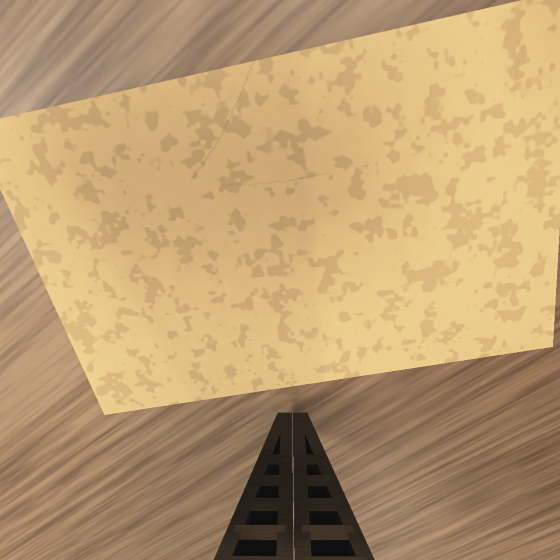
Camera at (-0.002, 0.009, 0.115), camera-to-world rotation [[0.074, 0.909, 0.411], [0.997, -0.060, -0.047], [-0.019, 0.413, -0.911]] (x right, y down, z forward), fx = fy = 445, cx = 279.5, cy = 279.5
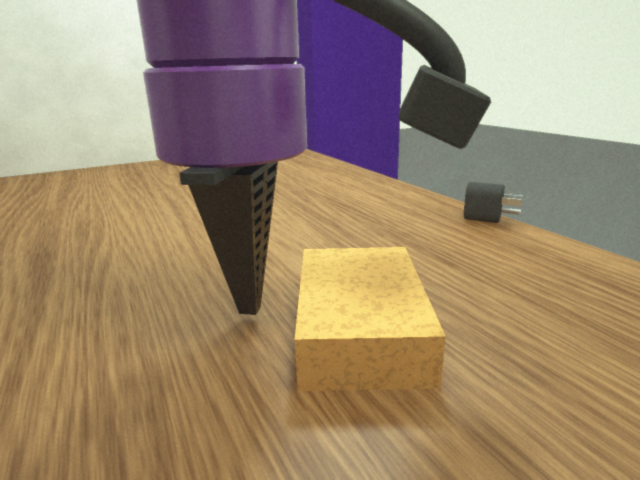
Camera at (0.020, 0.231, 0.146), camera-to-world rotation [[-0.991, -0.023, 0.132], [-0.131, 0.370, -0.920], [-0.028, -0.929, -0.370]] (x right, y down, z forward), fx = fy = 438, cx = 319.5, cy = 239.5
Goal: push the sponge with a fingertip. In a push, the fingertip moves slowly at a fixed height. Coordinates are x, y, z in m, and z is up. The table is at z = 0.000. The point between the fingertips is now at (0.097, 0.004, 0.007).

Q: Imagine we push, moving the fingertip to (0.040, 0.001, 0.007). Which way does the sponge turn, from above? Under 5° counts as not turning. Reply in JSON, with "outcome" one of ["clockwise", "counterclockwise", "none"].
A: {"outcome": "clockwise"}
